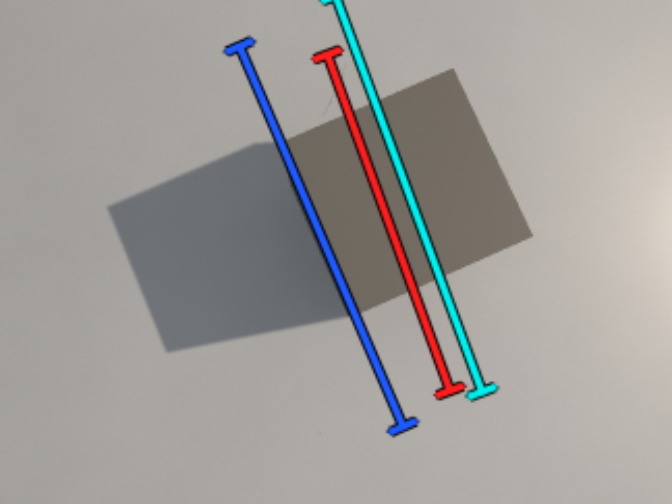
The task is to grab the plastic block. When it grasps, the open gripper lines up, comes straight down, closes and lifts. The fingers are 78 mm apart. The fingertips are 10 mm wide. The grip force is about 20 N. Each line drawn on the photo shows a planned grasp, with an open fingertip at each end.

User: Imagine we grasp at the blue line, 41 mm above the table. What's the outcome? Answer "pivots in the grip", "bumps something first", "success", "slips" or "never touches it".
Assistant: success
